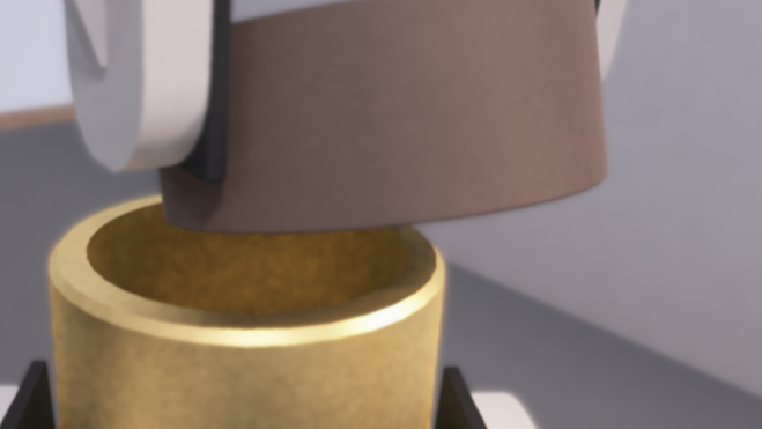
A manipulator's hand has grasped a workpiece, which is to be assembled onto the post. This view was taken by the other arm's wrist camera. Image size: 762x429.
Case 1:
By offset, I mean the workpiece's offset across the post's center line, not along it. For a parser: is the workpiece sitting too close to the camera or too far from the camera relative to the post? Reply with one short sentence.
It is too far from the camera.
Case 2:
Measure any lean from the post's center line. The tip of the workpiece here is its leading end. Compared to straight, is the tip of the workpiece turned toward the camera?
Yes
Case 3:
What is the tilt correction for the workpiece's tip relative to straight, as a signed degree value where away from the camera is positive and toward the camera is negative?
+10°
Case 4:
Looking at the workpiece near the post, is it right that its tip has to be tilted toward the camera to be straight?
No
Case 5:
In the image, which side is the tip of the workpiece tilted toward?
Right
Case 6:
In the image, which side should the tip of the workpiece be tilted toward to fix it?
Left
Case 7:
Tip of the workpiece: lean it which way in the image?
Left
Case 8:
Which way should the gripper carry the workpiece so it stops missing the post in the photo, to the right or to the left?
It should carry it to the left.
